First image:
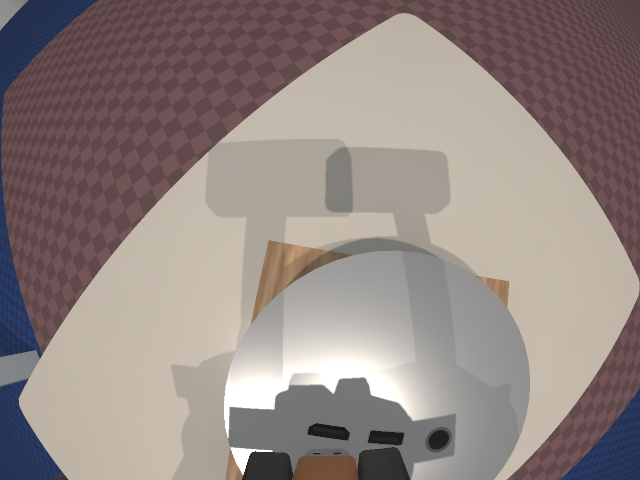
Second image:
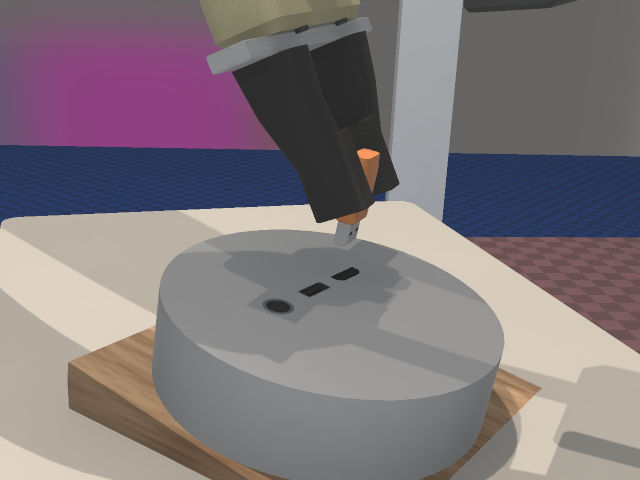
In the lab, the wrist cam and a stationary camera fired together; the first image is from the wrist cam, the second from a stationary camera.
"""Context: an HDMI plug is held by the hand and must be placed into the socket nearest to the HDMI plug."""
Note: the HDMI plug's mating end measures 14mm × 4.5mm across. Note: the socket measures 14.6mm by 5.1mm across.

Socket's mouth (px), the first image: [329, 431]
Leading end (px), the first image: [327, 454]
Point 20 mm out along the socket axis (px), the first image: [330, 455]
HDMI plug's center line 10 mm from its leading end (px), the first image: [326, 467]
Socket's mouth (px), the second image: [346, 274]
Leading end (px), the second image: [345, 240]
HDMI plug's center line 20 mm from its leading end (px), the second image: [357, 189]
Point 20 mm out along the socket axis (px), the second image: [356, 225]
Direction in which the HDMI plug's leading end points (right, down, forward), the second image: [-0.20, 0.91, 0.36]
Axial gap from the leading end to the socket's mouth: 13 mm
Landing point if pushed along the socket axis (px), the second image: [339, 270]
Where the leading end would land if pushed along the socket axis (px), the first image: [326, 439]

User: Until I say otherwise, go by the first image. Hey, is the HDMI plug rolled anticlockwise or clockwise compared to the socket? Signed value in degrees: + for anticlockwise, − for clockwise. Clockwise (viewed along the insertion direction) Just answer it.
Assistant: 12

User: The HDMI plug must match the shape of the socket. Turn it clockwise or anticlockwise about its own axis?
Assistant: Clockwise

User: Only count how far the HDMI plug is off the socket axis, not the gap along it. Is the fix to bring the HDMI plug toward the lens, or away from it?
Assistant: Toward the lens, 3 mm.

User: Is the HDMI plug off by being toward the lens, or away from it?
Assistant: Away from the lens, 3 mm.
